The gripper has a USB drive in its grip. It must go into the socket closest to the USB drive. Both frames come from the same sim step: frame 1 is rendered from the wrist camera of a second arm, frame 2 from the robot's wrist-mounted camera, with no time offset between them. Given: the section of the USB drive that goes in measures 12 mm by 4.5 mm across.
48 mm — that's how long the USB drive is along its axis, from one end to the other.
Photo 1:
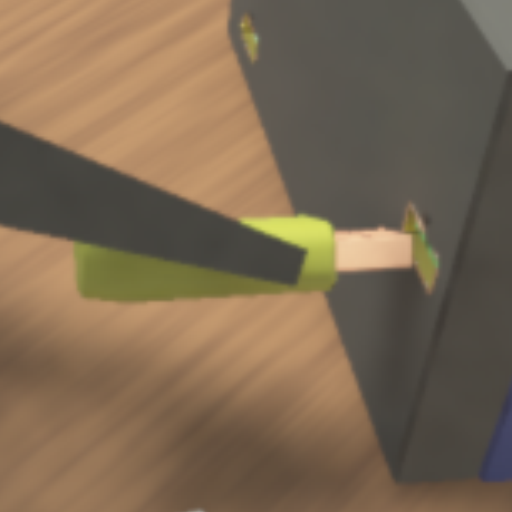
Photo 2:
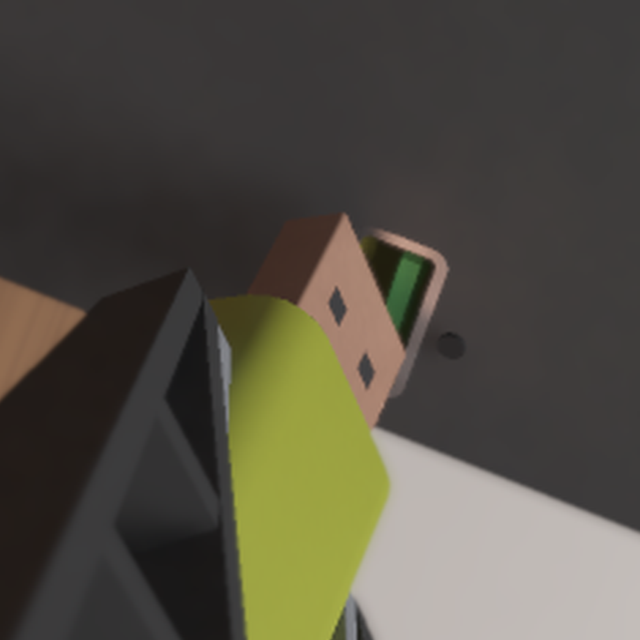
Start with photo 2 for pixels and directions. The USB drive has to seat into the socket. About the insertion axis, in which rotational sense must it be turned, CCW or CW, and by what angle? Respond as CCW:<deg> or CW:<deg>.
CW:35.1

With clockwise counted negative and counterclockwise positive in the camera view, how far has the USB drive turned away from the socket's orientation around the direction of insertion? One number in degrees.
+35.1°

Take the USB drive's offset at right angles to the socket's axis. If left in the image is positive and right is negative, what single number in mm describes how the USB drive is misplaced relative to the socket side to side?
+2.6 mm

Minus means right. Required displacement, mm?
-2.6 mm

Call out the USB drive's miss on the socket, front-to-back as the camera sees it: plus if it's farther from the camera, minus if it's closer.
-2.7 mm

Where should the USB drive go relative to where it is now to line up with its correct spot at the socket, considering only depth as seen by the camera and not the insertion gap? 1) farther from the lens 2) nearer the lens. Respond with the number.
1

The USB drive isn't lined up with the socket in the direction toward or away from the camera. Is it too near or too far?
Too near
